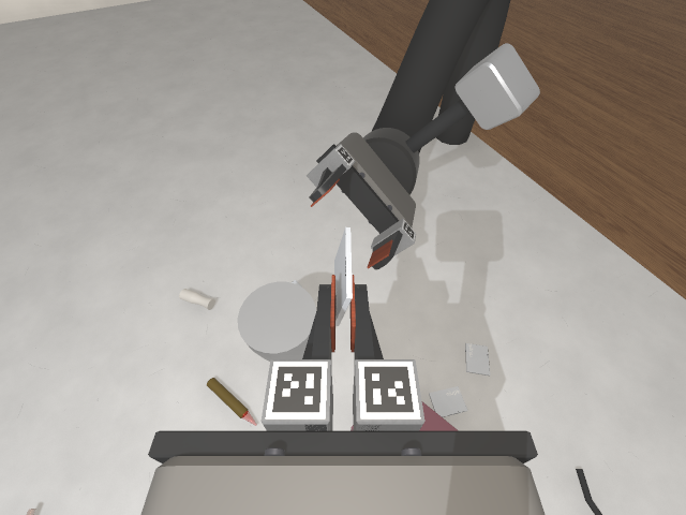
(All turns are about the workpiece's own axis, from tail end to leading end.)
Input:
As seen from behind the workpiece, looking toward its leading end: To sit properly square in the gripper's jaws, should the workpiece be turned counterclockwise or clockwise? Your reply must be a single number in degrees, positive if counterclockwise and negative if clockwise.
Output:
11.9

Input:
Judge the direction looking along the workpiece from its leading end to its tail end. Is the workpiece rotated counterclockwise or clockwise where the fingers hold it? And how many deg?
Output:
11.9 degrees counterclockwise

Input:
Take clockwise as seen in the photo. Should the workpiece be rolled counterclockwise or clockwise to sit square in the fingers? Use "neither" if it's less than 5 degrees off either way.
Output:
counterclockwise
